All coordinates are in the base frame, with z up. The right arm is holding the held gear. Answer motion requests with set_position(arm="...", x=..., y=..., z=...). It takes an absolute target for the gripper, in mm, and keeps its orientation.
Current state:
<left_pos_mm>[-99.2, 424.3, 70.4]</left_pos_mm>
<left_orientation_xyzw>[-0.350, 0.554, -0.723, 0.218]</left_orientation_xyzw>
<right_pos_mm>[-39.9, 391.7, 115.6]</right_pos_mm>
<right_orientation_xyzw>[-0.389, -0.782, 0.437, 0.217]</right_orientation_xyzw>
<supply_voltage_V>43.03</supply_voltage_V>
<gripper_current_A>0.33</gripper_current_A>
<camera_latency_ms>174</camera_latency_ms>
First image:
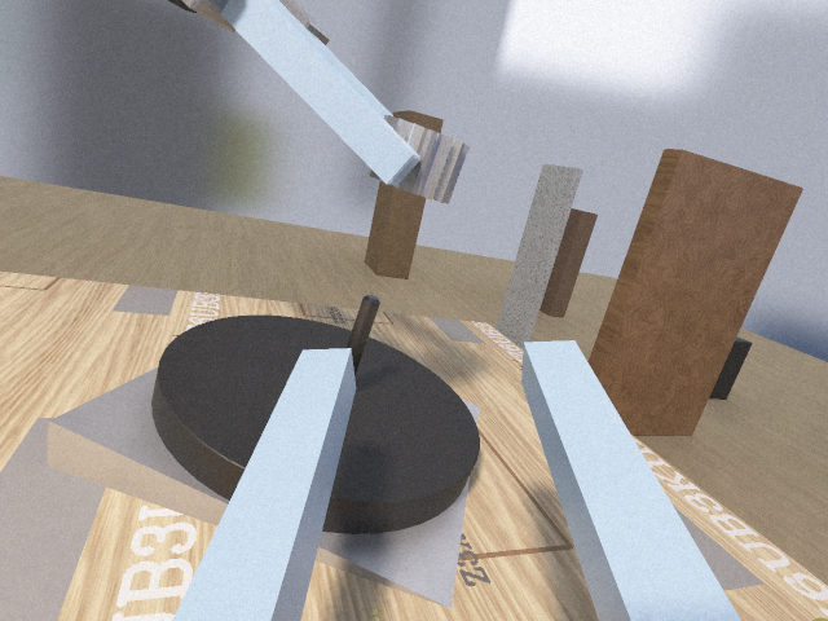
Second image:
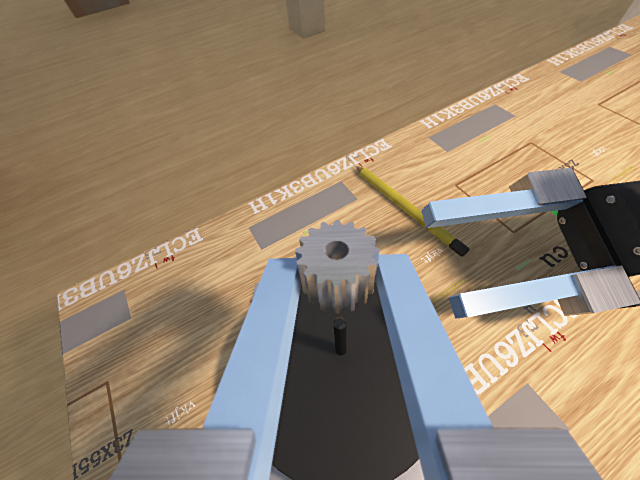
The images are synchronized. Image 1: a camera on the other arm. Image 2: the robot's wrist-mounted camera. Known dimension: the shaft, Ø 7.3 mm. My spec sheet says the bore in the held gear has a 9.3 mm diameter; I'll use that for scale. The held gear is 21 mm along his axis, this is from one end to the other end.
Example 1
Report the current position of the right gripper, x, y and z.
[-39.9, 391.7, 115.6]

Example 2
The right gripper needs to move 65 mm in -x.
set_position(arm="right", x=-104.9, y=391.7, z=115.6)
